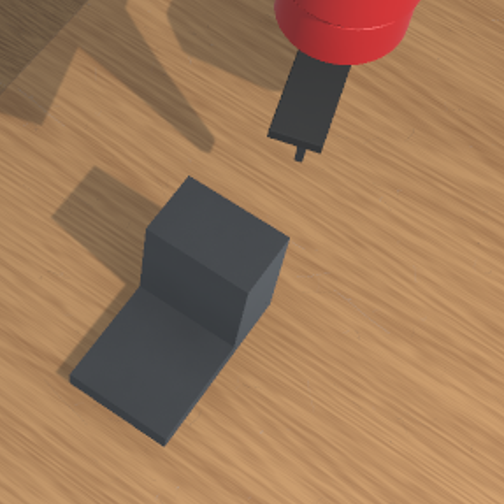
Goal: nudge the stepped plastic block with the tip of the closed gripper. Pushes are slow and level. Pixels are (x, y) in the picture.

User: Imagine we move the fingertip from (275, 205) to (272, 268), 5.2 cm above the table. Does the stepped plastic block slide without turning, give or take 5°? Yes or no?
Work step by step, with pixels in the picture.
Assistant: In the picture, it goes mostly down.
The center of mass is at (198, 288). Projected to the push's height, it's at (202, 268).
The push's line passes right of the center of mass.
Pushing down, right of the center of mass, turns it clockwise.
Answer: No
